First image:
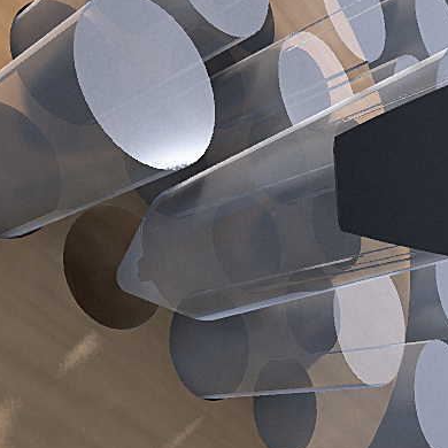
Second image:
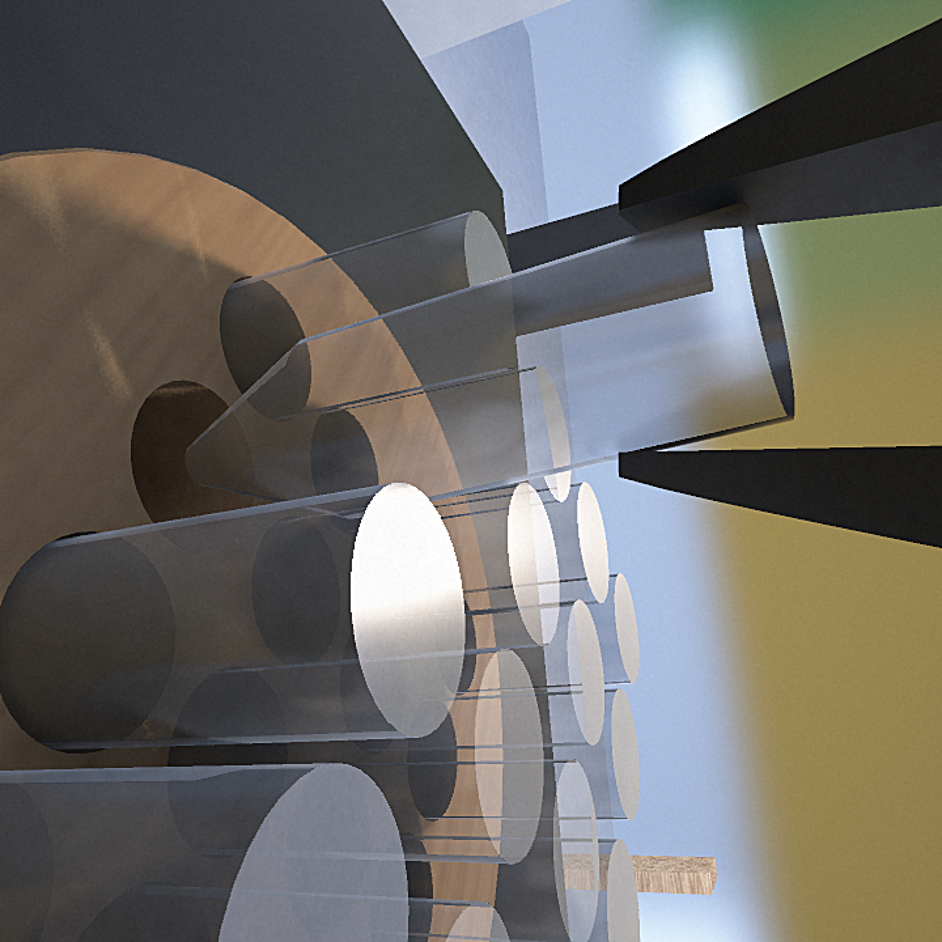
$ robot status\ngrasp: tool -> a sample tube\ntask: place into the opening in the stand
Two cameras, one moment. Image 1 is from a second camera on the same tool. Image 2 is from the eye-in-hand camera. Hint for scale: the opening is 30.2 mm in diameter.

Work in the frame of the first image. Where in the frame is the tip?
(129, 278)
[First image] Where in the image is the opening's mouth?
(118, 267)
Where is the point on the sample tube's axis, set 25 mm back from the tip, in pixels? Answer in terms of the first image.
(196, 253)
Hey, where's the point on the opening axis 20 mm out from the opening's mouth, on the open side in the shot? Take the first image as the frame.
(173, 250)
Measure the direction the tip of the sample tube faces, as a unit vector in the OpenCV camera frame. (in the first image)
[-0.68, 0.19, 0.71]
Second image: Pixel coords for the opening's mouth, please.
(199, 466)
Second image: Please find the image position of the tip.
(199, 464)
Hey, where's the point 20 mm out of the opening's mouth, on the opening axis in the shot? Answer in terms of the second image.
(296, 447)
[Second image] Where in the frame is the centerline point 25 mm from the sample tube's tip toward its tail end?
(330, 429)
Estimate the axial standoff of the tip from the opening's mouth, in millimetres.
2.9 mm
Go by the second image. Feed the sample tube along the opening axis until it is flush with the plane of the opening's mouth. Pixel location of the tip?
(186, 467)
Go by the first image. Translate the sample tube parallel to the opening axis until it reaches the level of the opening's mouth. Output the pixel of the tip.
(121, 280)
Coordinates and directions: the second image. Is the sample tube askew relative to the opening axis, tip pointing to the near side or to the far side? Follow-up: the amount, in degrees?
Near side, 3°
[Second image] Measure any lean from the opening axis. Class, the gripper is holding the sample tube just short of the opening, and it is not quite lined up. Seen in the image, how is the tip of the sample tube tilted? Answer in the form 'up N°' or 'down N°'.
down 3°
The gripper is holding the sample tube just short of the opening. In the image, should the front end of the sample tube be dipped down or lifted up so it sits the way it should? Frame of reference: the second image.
up
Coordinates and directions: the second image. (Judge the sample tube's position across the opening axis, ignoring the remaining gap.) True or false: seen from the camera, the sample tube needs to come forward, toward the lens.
False
